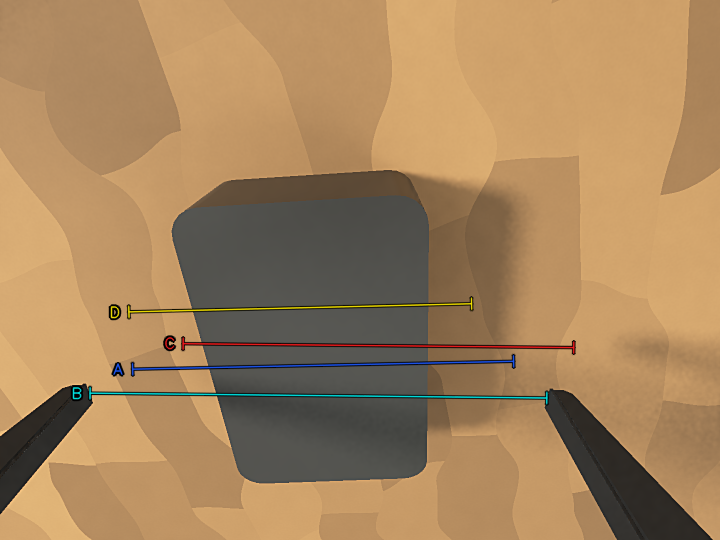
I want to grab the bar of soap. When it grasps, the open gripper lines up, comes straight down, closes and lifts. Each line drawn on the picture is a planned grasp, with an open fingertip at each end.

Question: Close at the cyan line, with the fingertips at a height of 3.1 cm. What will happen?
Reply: The fingers miss it, and close on air.
